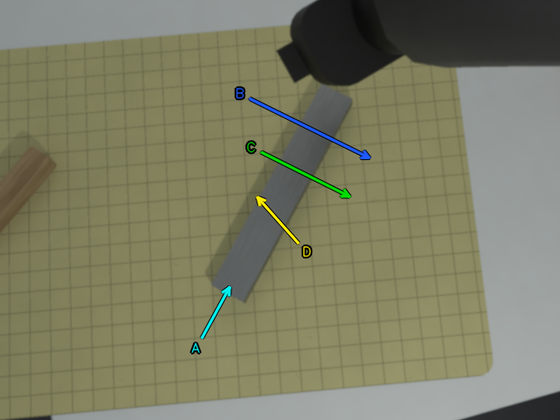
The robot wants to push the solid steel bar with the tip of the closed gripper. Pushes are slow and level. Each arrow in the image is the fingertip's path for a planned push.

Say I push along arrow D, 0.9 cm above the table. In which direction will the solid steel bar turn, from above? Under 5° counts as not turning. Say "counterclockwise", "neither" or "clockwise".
clockwise
